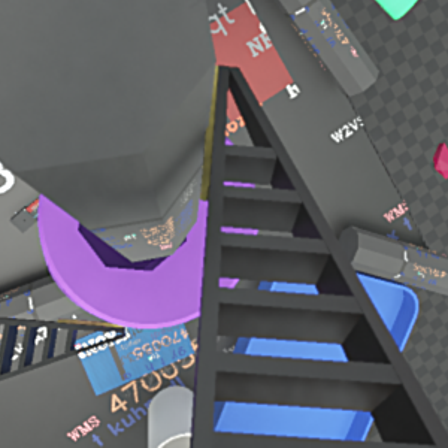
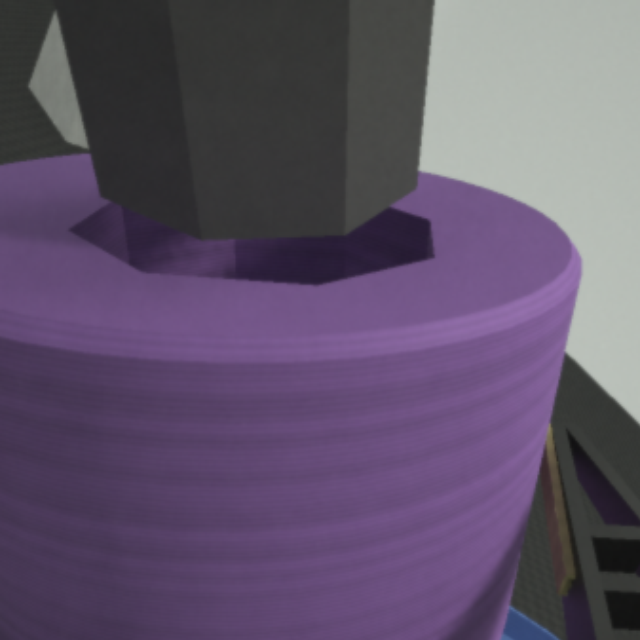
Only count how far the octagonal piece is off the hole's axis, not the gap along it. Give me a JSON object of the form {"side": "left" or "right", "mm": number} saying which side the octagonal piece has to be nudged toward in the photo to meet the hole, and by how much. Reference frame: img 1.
{"side": "left", "mm": 3}
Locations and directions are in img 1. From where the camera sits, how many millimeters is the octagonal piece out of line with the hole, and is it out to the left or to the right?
3 mm, to the right
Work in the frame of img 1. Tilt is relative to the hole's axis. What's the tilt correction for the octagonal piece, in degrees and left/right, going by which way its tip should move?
13° left
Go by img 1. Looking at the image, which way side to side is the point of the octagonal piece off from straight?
Right
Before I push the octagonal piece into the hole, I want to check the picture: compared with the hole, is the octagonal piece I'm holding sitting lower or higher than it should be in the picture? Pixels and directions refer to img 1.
higher
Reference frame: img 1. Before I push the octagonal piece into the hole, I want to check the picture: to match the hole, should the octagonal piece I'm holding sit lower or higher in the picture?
lower
